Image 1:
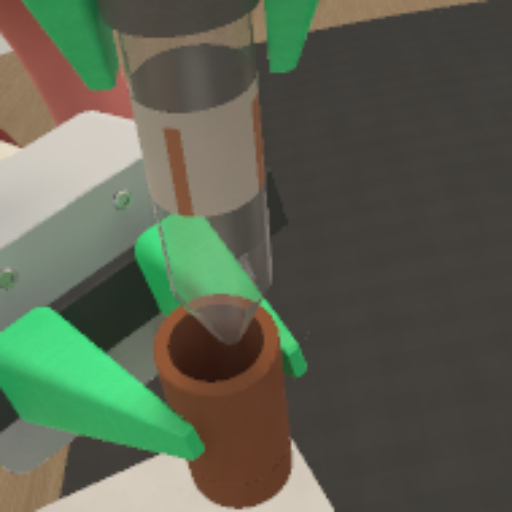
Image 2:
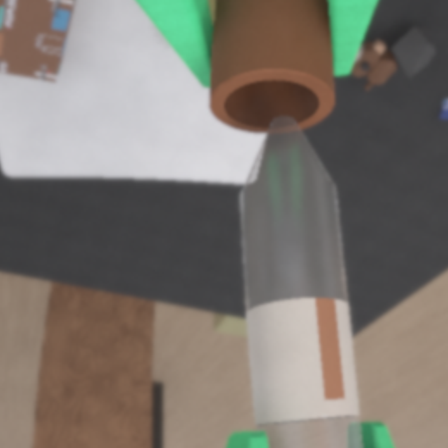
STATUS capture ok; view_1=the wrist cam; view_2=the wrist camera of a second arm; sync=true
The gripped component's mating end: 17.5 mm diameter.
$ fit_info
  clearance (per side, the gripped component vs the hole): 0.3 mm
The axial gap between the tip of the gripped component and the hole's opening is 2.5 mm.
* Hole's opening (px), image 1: (215, 341)
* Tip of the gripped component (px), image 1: (230, 335)
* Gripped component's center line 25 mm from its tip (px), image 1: (215, 237)
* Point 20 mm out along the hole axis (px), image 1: (200, 271)
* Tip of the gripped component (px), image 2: (283, 121)
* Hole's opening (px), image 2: (271, 105)
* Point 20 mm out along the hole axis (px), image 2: (273, 200)
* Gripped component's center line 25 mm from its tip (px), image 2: (291, 241)
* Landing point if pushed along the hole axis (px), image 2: (283, 111)
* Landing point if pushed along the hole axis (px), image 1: (231, 343)
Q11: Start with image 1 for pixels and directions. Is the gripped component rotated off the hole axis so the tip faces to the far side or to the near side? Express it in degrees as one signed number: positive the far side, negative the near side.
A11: -3
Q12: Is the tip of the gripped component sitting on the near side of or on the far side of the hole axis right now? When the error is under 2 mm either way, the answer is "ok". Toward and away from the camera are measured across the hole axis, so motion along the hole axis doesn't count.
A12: ok
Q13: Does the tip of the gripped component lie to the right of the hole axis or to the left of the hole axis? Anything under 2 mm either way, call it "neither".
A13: Right
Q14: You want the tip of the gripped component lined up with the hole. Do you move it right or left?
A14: Left
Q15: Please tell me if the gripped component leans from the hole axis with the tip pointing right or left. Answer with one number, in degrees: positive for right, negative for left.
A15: -1
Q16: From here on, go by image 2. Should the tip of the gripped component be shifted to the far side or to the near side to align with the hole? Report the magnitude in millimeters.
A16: 2.2 mm to the near side
